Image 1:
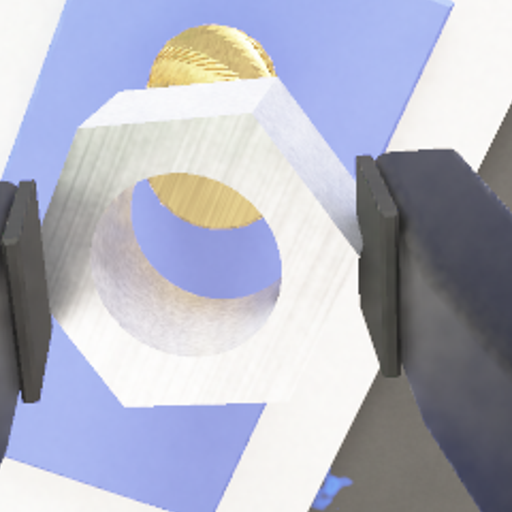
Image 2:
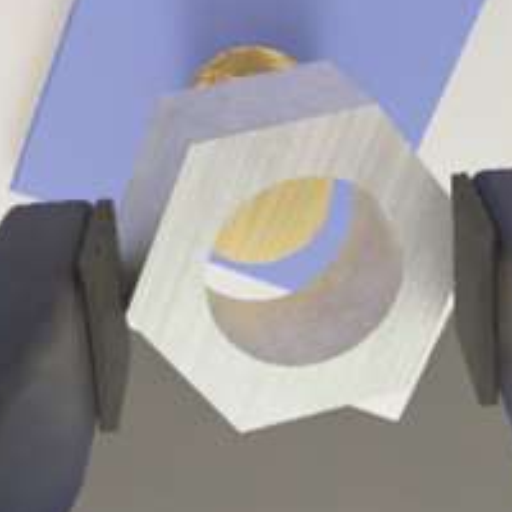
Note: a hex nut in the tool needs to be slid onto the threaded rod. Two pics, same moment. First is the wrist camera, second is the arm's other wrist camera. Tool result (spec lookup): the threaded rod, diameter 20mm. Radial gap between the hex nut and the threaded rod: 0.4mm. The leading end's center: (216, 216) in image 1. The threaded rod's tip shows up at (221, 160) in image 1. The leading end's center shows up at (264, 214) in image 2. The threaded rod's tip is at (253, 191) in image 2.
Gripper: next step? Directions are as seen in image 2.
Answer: Tilt the hex nut's tail end 14° to the left and 2° toward the viewer, pivoting on its leading end. Move the hex nut 0.1 cm to the left and 0.2 cm away from the viewer. Then guide it straight on.
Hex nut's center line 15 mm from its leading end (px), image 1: (188, 260)
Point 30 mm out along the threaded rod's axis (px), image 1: (233, 248)
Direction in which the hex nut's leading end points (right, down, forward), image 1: [0.23, -0.33, 0.92]
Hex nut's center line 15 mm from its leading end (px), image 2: (300, 266)
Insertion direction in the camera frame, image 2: [-0.01, -0.36, 0.93]
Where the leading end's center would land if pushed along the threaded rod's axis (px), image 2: (263, 173)
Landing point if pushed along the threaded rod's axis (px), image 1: (212, 177)
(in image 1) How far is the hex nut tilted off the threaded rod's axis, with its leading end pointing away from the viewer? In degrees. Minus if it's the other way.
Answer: +3
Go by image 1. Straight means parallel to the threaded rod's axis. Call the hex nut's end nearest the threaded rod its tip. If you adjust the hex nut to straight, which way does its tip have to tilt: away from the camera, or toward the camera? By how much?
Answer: Toward the camera, 3 degrees
